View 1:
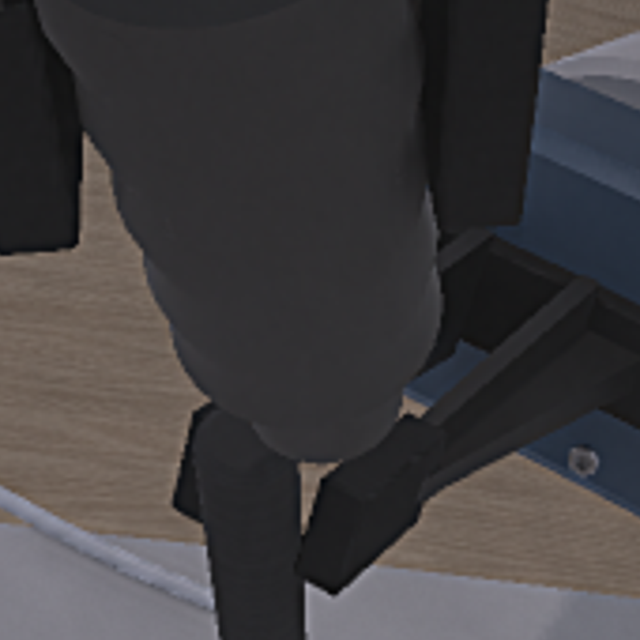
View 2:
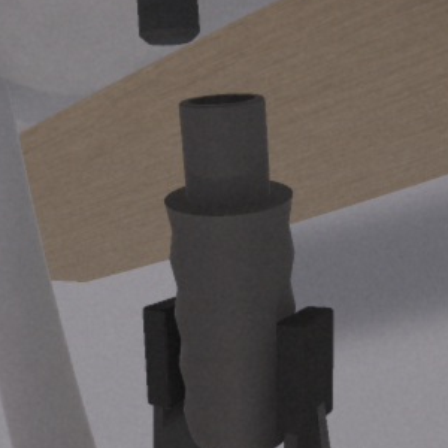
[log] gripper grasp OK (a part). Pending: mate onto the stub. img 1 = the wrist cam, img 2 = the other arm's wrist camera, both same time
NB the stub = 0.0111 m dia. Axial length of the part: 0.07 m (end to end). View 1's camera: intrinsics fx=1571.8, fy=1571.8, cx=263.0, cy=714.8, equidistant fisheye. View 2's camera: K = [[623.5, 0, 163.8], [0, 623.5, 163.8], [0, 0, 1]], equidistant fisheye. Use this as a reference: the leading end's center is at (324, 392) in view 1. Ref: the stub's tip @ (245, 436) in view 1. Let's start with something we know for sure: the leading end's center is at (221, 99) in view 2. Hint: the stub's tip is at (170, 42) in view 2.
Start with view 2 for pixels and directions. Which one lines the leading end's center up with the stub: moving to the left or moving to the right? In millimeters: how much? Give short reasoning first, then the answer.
Leading end at (221, 99), stub at (170, 42)
Gap along the axis ≈ 11.1 mm
Pushed straight on, it lands at (217, 37)
Its miss has a component of 47.3 px to the right
Scale that way ≈ 5.58 px/mm
Offset = 47.3 / 5.58 = 8.5 mm
Answer: 8.5 mm left
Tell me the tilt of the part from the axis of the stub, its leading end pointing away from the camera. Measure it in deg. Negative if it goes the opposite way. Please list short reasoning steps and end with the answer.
If it were straight, the part would be seen about 86° from end-on
It's seen about 98° from end-on
Its rear end leans 98 - 86 = 12° further from the camera, so its leading end points nearer to the camera
Answer: -12
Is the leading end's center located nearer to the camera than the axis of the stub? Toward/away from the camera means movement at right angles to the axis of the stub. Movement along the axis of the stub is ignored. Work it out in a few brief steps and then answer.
View 2: leading end at (221, 99), stub at (170, 42)
View 1: leading end at (324, 392), stub at (245, 436)
Let g be the gap along the axis, d the offset away from view 2's camera, and s the offset to the right in view 2
s ≈ 8.5 mm
In view 2 it looks 10.6 mm out along the axis: 0.99 g + 0.17 d - 0.01 s = 10.6
In view 1 it looks 3.5 mm out along the axis: 0.57 g - 0.67 d - 0.48 s = 3.5
Solving: g = 11.1 mm, d = -1.9 mm
Answer: Yes
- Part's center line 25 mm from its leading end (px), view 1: (294, 262)
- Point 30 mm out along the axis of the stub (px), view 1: (228, 243)
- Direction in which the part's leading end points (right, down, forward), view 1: [0.13, 0.24, 0.96]
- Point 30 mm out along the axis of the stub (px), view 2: (180, 207)
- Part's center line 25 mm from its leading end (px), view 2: (230, 233)
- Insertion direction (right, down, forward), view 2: [-0.06, -1.00, -0.03]
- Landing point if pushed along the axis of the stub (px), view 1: (325, 456)
